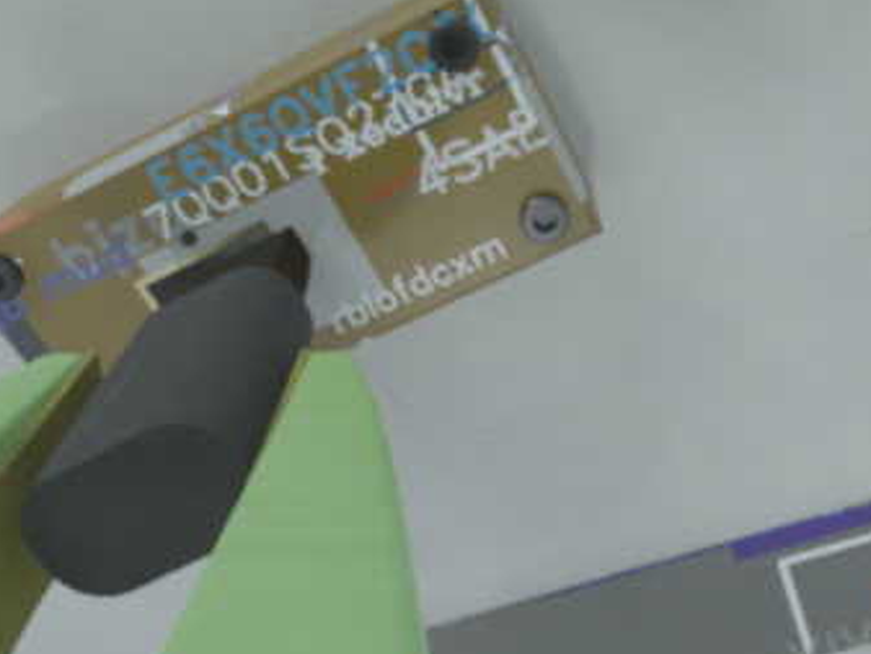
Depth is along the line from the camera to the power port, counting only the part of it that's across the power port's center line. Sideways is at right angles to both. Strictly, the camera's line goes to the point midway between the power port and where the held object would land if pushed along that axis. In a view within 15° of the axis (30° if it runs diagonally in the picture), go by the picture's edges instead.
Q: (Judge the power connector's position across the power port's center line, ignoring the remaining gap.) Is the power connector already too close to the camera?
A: Yes

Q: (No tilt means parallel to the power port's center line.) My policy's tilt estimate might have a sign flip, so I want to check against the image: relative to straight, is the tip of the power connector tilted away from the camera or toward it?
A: The tip is tilted away from the camera.

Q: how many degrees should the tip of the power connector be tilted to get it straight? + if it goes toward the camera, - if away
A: +2°

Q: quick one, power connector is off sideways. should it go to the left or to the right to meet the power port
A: to the left
